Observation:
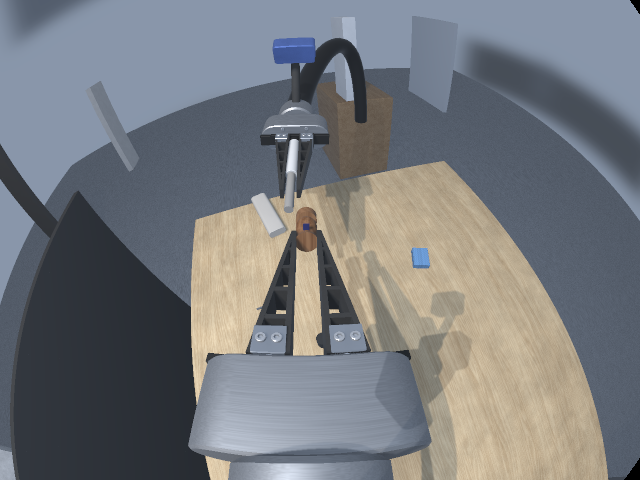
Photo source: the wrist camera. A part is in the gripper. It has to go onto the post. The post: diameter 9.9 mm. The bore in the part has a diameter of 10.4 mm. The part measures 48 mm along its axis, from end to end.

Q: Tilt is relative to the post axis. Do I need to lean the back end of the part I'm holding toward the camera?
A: No.
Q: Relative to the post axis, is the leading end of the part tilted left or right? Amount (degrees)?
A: 0 deg
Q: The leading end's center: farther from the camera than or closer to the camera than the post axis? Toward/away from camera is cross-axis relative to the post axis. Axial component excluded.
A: Farther
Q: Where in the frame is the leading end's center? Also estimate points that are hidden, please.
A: (306, 215)
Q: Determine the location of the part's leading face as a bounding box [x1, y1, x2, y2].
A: [296, 206, 316, 224]
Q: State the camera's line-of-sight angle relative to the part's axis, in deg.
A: 27 deg
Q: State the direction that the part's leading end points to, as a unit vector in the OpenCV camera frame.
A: [-0.02, -0.53, 0.85]
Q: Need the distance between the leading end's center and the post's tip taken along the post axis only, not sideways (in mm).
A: 5.6 mm
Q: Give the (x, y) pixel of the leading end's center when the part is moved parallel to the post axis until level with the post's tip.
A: (306, 212)
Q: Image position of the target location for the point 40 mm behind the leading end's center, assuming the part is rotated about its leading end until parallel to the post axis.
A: (306, 248)
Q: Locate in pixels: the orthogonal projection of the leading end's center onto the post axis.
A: (288, 213)
